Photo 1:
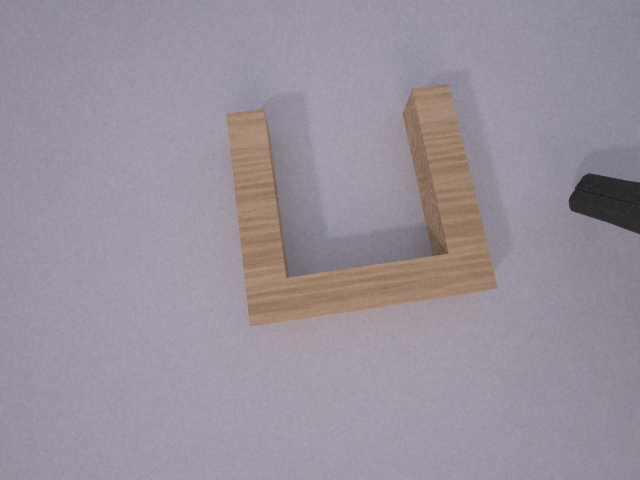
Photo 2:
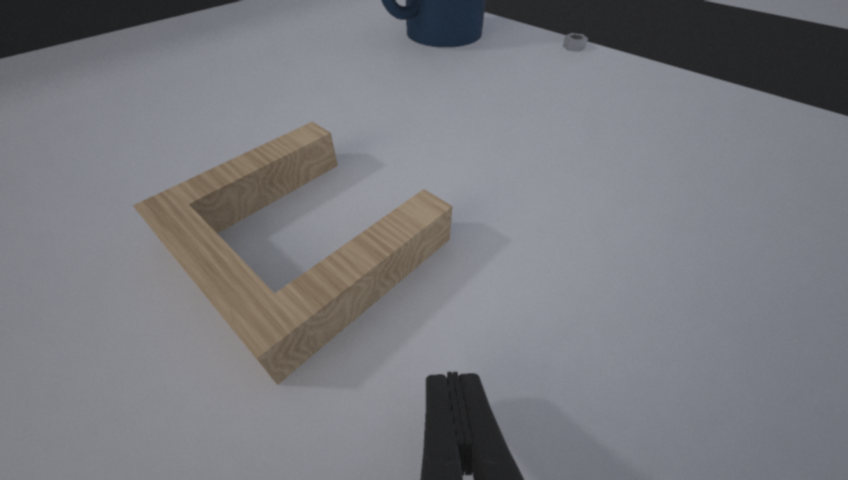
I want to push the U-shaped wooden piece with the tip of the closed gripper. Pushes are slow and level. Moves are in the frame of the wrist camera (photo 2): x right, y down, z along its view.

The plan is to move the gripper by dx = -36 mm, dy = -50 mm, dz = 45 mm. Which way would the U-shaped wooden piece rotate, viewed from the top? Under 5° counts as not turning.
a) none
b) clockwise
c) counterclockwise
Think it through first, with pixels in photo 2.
The push goes from (452, 384) to (357, 222).
In photo 2, it goes mostly up.
The center of mass is at (279, 235). Projected to the push's height, it's at (276, 228).
The push's line passes right of the center of mass.
Pushing up, right of the center of mass, turns it counterclockwise.
Answer: c

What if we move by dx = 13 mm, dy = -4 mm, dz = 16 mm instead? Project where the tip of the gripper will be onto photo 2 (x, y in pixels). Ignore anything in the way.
(488, 353)
